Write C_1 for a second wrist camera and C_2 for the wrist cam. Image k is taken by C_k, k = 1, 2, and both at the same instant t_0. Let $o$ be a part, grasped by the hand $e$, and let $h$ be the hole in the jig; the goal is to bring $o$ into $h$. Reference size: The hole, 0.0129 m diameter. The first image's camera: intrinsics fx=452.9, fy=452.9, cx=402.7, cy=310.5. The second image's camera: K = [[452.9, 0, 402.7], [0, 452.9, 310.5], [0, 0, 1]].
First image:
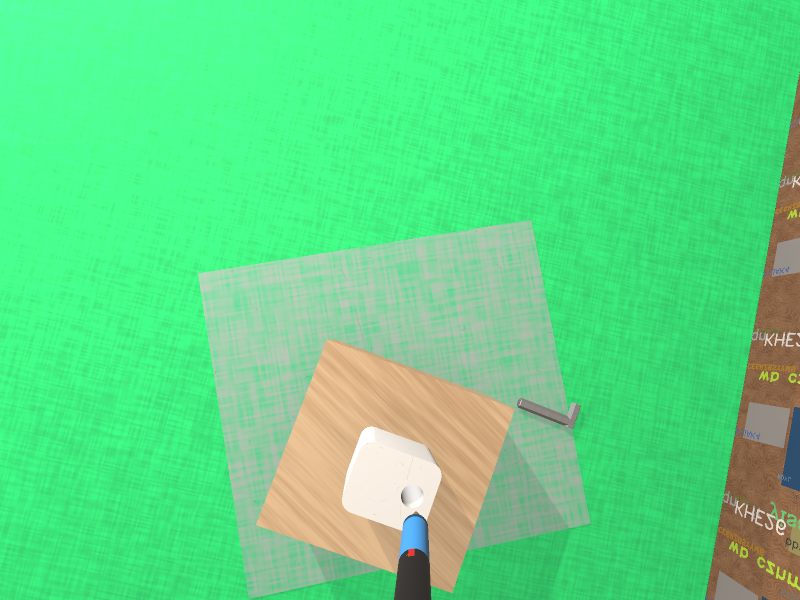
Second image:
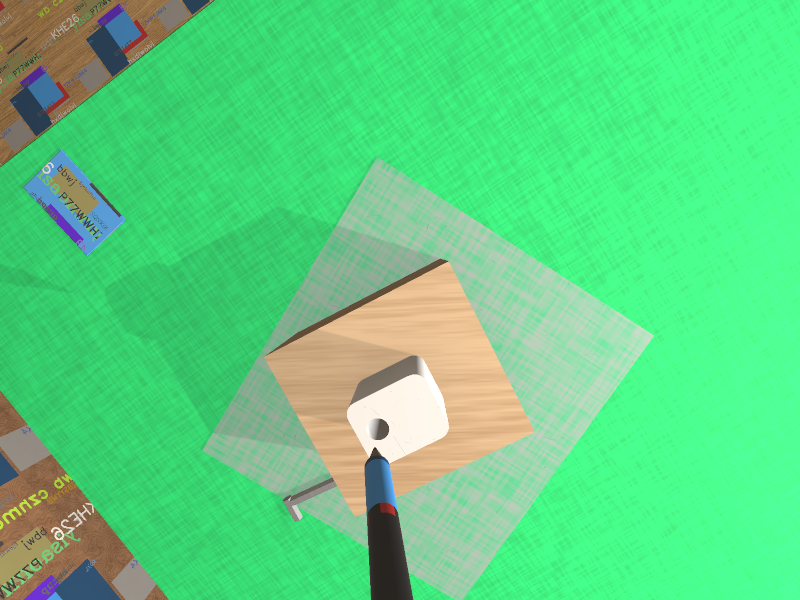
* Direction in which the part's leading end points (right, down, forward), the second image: [-0.11, -0.10, 0.99]
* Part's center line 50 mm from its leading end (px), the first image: [414, 550]
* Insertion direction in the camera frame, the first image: [-0.07, 0.06, 1.00]
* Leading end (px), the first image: [416, 512]
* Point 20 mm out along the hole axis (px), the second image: [374, 444]
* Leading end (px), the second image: [374, 448]
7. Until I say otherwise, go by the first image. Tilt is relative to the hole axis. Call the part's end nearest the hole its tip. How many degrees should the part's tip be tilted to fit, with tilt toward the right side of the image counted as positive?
-5.1°
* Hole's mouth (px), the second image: [377, 429]
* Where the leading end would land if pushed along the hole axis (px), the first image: [411, 495]
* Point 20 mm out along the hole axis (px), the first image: [415, 509]
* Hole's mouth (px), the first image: [412, 496]
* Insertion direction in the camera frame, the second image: [0.02, -0.14, 0.99]
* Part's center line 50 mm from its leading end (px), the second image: [380, 498]
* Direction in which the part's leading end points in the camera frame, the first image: [0.04, 0.14, 0.99]
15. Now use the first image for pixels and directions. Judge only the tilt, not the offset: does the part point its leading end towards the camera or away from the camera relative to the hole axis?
Away
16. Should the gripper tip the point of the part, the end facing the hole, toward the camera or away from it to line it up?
Toward the camera
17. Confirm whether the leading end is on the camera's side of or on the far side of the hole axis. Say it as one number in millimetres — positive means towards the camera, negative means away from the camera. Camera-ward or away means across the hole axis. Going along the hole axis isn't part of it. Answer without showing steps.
0
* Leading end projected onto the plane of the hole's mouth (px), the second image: [378, 429]
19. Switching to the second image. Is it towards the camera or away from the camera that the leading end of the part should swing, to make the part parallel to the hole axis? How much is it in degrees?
Towards, 3.3°
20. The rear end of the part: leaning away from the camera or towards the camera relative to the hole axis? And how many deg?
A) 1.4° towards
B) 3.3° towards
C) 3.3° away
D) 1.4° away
B
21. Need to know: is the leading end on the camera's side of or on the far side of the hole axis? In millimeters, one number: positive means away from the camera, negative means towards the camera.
0
